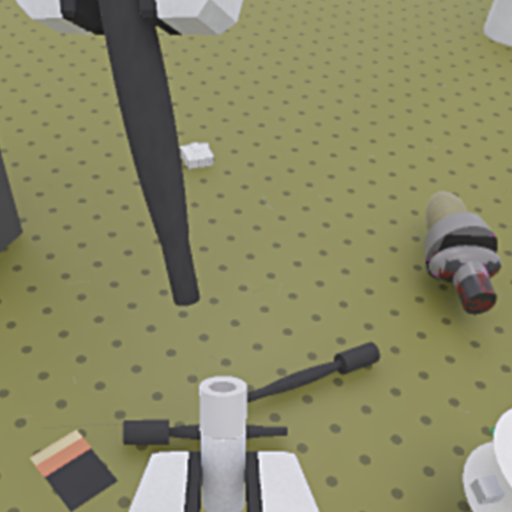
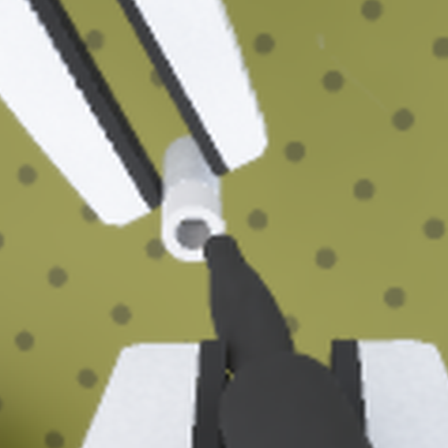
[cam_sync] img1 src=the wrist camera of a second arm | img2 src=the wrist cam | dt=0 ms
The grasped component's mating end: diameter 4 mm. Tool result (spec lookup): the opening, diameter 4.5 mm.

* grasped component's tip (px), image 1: (187, 300)
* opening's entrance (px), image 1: (223, 386)
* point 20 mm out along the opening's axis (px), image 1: (222, 263)
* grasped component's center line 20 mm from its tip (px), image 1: (156, 154)
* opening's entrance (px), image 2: (193, 234)
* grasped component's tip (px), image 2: (220, 250)
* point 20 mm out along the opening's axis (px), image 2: (195, 314)
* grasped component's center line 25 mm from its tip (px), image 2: (248, 324)
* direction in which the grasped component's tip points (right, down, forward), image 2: [-0.15, -0.28, 0.95]
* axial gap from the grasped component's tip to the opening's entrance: 16 mm
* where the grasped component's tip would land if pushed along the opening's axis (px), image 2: (216, 193)
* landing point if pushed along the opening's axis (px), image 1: (190, 395)
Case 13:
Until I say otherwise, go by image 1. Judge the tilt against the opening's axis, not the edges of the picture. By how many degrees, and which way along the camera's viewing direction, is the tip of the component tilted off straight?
8° away from the camera
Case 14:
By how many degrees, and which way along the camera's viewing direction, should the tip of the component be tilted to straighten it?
8° toward the camera
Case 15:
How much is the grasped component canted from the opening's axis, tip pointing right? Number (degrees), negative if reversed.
9
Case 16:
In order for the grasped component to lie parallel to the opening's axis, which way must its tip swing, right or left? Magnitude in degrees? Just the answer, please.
9° left
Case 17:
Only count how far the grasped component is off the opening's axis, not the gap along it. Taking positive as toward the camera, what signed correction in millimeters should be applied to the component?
-3 mm
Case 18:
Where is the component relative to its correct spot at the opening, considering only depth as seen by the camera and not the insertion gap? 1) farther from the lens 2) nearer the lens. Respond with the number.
2
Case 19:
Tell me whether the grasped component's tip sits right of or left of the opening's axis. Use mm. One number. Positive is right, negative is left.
-5
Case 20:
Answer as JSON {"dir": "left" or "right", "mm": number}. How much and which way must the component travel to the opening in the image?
{"dir": "right", "mm": 5}
